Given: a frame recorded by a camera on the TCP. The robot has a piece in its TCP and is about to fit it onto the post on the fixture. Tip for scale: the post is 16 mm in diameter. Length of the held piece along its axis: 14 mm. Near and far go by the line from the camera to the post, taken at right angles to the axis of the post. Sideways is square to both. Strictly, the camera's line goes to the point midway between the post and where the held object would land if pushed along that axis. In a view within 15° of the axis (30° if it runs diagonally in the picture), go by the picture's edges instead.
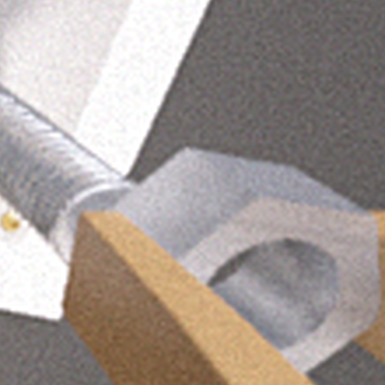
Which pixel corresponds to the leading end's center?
(195, 240)
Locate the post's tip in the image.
(107, 231)
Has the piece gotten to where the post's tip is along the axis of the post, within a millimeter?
No
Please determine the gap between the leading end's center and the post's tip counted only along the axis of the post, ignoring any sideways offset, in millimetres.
10.4
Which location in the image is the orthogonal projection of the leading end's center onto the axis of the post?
(151, 269)
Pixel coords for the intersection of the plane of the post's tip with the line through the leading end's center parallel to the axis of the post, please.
(148, 204)
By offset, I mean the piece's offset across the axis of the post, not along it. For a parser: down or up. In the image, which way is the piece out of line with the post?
up
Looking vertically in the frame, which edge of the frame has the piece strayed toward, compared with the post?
The top edge
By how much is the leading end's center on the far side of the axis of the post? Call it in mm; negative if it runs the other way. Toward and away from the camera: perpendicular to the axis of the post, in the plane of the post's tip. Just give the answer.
+1.3
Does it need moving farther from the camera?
No.
